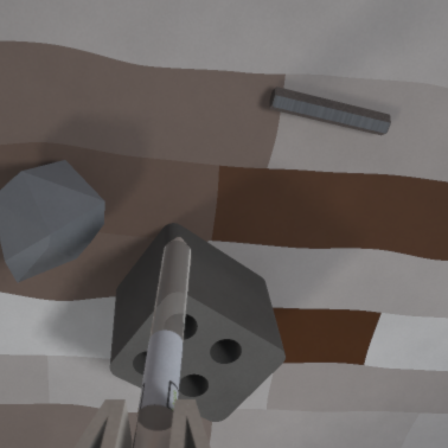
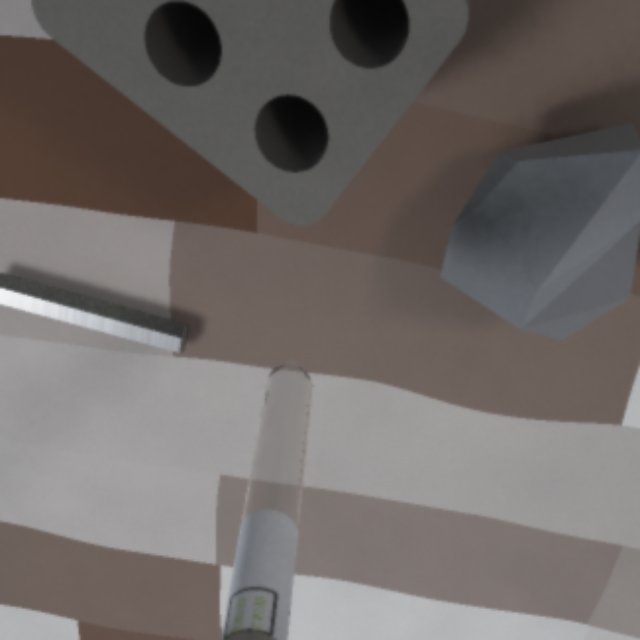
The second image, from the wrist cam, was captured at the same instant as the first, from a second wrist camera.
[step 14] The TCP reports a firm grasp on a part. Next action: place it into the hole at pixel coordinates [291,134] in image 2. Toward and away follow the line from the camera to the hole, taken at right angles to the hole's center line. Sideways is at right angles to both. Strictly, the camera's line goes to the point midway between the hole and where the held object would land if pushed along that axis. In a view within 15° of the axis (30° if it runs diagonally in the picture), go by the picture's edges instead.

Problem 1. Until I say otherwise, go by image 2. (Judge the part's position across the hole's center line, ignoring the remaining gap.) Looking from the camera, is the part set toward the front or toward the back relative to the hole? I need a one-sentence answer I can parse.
It is set toward the back.

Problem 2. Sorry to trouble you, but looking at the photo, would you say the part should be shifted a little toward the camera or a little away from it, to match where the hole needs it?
toward

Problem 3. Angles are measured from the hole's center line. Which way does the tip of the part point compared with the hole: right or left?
Left

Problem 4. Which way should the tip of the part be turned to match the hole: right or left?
Right

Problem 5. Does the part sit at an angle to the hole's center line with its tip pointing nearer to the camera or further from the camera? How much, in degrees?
Further, 4 degrees

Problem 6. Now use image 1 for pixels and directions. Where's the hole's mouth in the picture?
(180, 327)

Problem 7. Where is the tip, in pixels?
(178, 239)

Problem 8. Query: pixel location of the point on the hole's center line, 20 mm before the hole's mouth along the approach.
(183, 363)

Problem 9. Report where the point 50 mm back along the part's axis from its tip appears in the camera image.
(165, 344)

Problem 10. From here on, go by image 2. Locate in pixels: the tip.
(292, 365)

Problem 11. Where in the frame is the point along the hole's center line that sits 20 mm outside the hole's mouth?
(268, 180)

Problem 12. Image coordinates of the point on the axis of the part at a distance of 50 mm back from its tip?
(268, 534)

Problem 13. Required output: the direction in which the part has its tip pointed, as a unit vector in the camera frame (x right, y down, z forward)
[0.00, -0.65, 0.76]

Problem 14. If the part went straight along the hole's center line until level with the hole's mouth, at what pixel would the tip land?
(297, 348)

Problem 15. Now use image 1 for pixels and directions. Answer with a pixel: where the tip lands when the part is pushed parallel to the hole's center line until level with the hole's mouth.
(178, 230)
